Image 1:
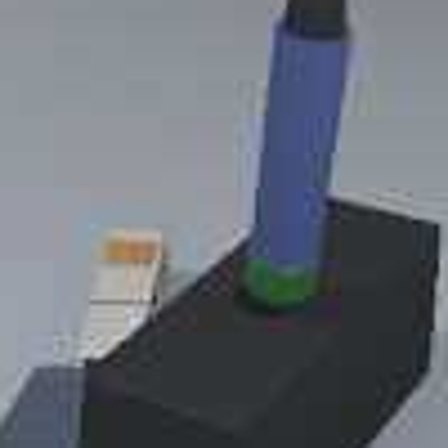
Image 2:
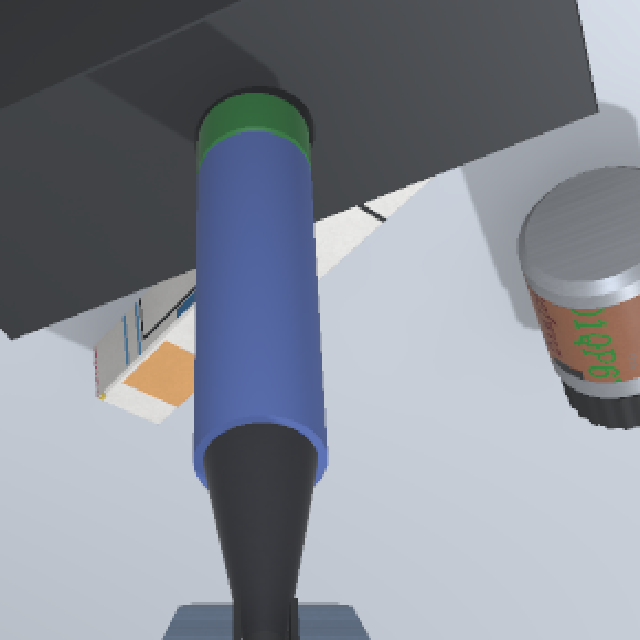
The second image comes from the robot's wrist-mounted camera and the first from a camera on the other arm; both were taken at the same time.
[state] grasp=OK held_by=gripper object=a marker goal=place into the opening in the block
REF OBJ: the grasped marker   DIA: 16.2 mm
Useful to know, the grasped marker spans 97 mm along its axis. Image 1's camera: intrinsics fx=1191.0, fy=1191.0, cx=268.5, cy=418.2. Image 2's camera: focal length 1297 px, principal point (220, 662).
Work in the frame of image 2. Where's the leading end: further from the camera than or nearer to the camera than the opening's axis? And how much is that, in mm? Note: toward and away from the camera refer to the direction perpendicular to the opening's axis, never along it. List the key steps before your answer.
Image 2: leading end at (253, 138), opening at (254, 138)
Image 1: leading end at (279, 288), opening at (269, 297)
Let g be the gap along the axis, d the offset away from image 2's camera, and s the offset to the right in image 2
s ≈ -0.1 mm
In image 2 it looks 0.0 mm out along the axis: 0.65 g + 0.76 d = 0.0
In image 1 it looks 2.4 mm across the axis (right is positive): -0.71 d - 0.71 s = 2.4
Solving: g = 3.8 mm, d = -3.3 mm
=> Nearer, 3.3 mm
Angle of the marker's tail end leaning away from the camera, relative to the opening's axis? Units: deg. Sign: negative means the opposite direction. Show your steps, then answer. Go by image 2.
Leading end at (253, 138)
50 mm back along its center line: (258, 388)
If it were straight, that would be at (294, 408)
The difference has a component of 22.7 px nearer to the camera
At about 5.06 px/mm, that's 22.7 / 5.06 = 4.5 mm
Its tail end leans asin(4.5 / 50) = 5° that way, so its leading end points further from the camera
=> -5
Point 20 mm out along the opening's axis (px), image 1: (268, 222)
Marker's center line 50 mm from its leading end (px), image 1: (306, 85)
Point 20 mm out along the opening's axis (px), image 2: (269, 235)
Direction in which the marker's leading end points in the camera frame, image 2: [0.00, -0.84, 0.54]
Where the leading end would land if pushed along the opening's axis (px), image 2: (250, 120)
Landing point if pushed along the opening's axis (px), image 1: (279, 302)
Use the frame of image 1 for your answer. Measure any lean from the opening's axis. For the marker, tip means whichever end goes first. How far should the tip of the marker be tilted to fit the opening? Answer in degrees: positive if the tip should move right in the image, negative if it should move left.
+7°
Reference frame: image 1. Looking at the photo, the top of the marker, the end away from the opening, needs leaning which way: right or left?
left
